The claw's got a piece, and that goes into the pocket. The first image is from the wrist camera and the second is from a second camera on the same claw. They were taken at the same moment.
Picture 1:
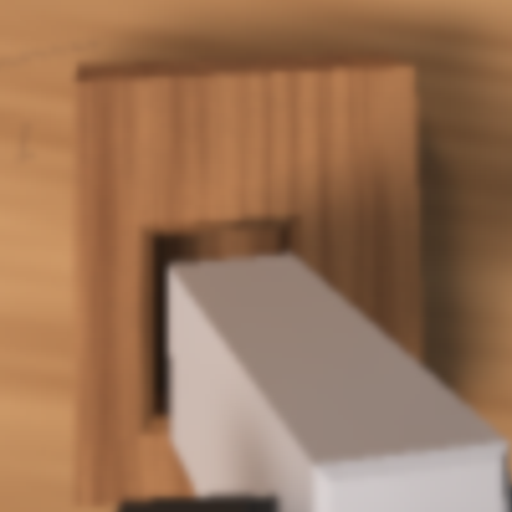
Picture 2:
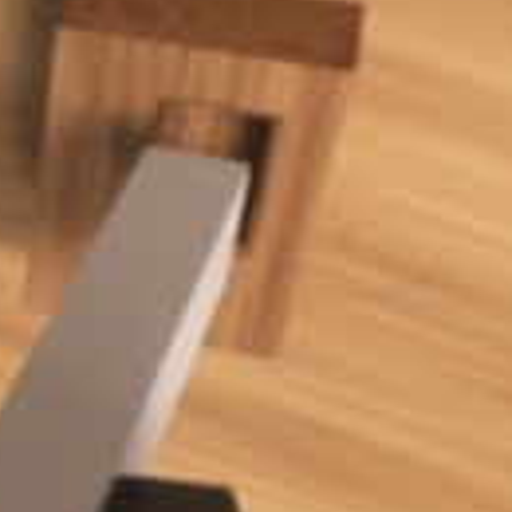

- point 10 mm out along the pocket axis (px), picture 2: (191, 214)
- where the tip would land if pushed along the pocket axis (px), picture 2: (199, 177)
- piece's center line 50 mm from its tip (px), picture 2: (80, 436)
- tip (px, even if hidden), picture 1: (231, 344)
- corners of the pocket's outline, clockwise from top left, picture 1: (152, 236), (289, 228), (293, 411), (154, 421)
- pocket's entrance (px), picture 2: (201, 178)

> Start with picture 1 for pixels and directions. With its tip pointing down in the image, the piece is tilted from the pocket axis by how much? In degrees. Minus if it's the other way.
1
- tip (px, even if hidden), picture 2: (189, 211)

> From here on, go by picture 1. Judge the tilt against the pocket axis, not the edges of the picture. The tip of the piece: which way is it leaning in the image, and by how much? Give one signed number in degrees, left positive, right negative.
5°

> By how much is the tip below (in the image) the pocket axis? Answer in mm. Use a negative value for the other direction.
0
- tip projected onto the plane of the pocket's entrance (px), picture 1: (225, 324)
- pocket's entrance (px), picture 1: (222, 323)
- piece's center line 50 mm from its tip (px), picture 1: (332, 479)
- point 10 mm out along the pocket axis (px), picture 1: (229, 344)

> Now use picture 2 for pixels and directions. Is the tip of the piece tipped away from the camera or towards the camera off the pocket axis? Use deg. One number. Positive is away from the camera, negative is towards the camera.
-1

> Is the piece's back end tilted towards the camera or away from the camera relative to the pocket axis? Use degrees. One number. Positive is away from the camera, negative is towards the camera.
1

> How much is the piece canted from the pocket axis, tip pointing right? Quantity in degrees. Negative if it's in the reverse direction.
5
